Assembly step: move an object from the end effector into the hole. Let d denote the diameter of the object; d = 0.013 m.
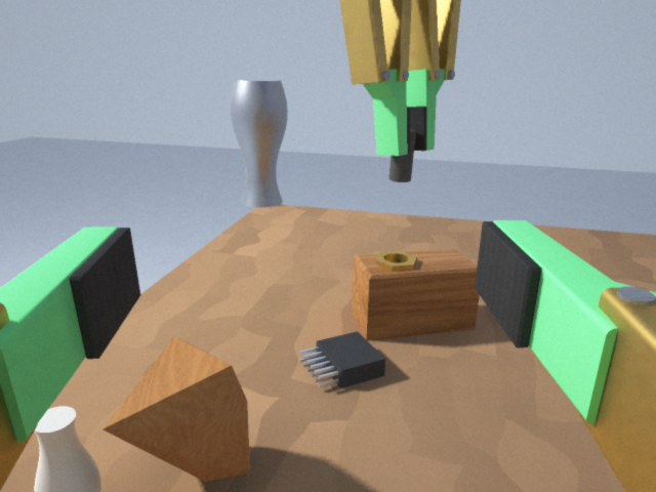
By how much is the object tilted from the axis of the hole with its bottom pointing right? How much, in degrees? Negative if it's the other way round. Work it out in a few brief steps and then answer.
Bottom at (399,179)
10 mm back along its center line: (401,162)
If it were straight, that would be at (401,162)
The difference has a component of 0.4 px right
At about 1.74 px/mm, that's 0.4 / 1.74 = 0.2 mm
Its tail end leans asin(0.2 / 10) = 1° that way, so its bottom points left
=> -1
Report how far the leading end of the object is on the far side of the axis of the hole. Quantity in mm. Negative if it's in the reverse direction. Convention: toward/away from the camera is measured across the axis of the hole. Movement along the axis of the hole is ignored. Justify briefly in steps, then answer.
Bottom at (399,179), hole at (396,258)
Gap along the axis ≈ 49.6 mm
Pushed straight in, it lands at (394,257)
Its miss has a component of 0.5 px away from the camera
Scale that way ≈ 0.59 px/mm
Offset = 0.5 / 0.59 = 0.8 mm
=> +0.8
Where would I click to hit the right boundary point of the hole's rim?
(409,259)
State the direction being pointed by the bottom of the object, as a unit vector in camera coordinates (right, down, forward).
[-0.03, 0.92, 0.40]
